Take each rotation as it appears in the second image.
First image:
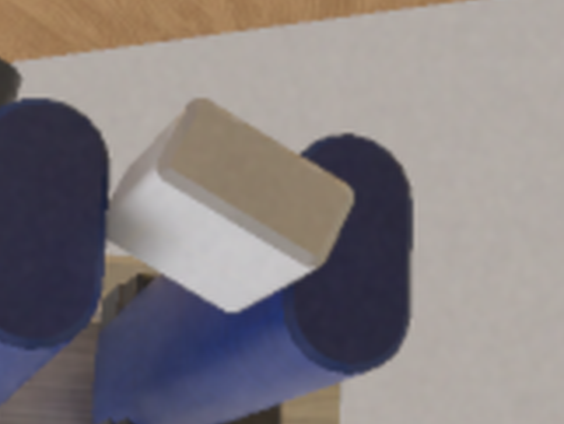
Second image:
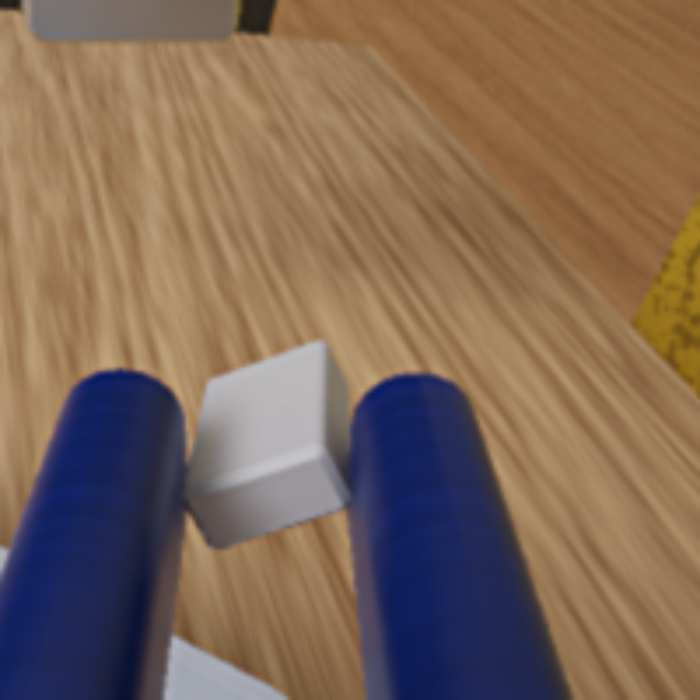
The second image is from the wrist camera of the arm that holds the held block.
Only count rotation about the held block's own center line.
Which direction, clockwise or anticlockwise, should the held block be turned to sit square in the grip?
clockwise

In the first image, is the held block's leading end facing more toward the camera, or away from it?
toward
